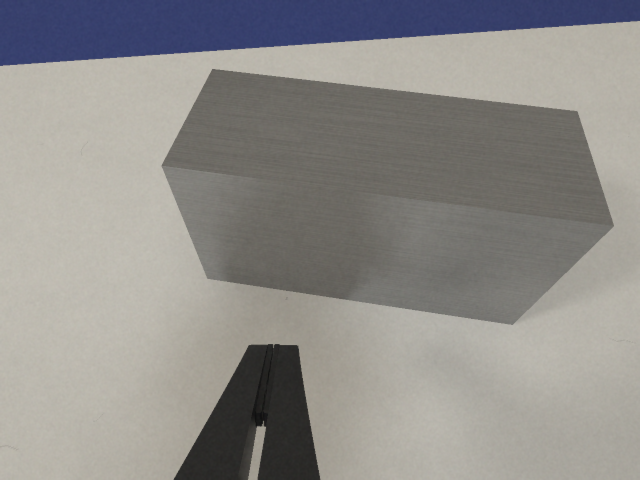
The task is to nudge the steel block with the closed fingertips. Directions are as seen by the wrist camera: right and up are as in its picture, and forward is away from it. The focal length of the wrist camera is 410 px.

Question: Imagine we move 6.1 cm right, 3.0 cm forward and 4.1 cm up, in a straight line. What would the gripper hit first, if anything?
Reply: The steel block

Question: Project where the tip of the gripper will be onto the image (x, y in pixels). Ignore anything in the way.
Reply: (456, 211)

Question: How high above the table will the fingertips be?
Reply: 5.9 cm
